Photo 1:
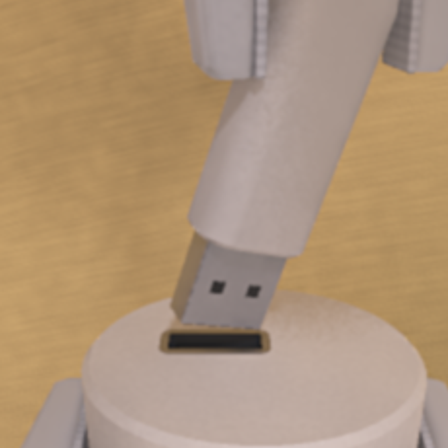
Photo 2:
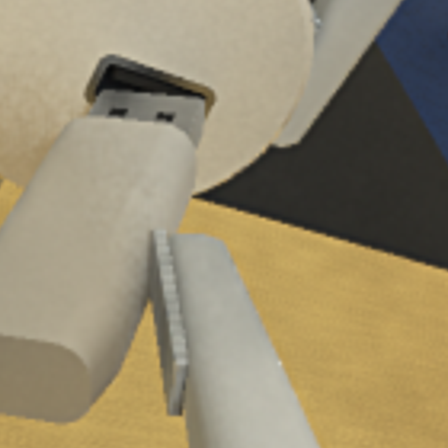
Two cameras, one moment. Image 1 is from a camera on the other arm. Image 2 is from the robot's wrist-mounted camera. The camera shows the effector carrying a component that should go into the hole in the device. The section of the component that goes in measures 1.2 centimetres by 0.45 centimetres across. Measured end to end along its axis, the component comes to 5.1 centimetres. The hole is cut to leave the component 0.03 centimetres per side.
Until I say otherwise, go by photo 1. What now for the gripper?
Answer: Swing the component's rear end 18° left, pivoting on its tip. Twist it 25° clockwise, as seen from its rear end. Then slide it straight in.

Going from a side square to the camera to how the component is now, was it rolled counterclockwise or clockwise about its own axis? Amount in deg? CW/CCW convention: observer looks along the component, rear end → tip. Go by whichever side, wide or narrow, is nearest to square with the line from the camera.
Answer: Counterclockwise, 33°
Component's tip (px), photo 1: (215, 318)
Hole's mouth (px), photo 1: (215, 341)
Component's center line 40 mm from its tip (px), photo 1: (321, 26)
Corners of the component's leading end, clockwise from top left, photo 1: (168, 306), (246, 313), (260, 330), (180, 324)
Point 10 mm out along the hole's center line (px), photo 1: (214, 272)
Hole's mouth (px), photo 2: (150, 95)
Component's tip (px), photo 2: (153, 110)
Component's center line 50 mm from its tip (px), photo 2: (17, 373)
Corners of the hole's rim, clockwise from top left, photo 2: (108, 61), (208, 95), (189, 129), (91, 96)
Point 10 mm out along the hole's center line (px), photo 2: (155, 145)
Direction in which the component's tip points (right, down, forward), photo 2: [0.31, -0.52, 0.79]
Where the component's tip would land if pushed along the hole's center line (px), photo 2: (151, 94)
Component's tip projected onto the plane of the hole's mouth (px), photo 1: (215, 342)

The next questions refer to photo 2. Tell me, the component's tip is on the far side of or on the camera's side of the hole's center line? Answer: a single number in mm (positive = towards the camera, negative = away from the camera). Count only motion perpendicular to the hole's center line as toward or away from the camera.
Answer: 0

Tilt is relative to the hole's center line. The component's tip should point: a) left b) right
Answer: a

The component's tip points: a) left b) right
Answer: b
